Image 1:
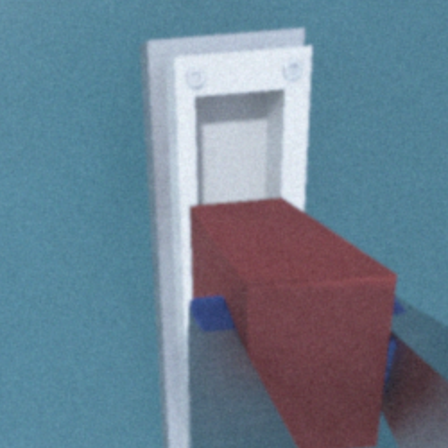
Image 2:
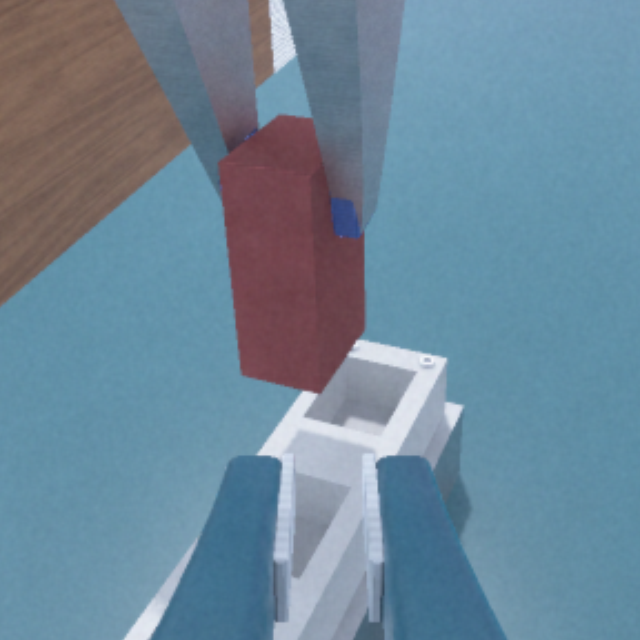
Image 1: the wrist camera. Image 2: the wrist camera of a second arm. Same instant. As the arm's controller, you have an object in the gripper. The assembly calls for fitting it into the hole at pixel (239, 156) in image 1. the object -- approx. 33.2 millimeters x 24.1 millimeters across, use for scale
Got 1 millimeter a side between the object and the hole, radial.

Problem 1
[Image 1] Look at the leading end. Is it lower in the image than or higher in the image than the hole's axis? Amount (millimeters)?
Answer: Lower, 23.8 mm

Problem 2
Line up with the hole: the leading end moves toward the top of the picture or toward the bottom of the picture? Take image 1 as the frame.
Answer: Up

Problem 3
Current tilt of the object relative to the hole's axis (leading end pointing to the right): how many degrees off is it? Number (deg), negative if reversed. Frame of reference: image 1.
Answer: 0

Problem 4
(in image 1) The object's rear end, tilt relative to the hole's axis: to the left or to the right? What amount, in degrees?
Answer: 0°

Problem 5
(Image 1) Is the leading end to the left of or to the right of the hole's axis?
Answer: Left

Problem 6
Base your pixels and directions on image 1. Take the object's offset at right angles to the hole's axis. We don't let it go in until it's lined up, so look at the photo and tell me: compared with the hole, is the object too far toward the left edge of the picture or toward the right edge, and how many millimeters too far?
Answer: Toward the left edge, 6.1 mm
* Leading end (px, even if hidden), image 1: (235, 262)
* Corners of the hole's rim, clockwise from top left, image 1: (194, 96), (285, 88), (281, 211), (197, 218)
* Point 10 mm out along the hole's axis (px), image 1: (247, 160)
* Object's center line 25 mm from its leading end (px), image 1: (259, 294)
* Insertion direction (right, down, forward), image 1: [-0.05, -0.41, 0.91]
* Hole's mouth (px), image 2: (361, 393)
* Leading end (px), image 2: (305, 352)
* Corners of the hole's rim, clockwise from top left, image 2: (345, 355), (417, 371), (380, 436), (302, 416)
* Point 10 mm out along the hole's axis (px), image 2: (361, 368)
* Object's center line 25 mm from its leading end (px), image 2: (301, 278)
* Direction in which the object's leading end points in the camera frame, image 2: [0.03, 0.83, 0.55]
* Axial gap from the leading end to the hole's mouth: 29.7 mm
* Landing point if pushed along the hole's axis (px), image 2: (309, 431)
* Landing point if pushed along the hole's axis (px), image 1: (214, 234)
